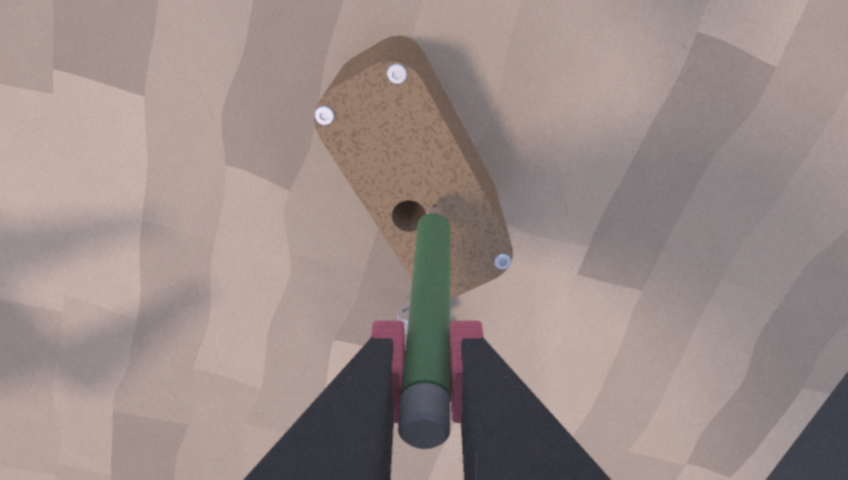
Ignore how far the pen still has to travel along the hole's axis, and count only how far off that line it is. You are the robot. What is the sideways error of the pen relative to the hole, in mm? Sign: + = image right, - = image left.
+8 mm

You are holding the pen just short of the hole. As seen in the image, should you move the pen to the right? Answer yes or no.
No

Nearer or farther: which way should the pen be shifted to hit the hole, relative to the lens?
Farther

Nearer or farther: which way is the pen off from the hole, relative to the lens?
Nearer

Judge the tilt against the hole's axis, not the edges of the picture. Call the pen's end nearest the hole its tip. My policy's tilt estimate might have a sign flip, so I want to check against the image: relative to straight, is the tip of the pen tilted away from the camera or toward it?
The tip is tilted toward the camera.

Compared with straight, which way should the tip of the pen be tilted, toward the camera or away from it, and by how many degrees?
Away from the camera, 4°

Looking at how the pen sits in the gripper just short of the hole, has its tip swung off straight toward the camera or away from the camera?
Its tip has swung 4° toward the camera.

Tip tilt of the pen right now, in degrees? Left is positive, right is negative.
-2°

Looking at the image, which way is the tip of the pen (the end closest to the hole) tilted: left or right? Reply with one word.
right

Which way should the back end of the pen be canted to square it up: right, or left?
It should be canted right.
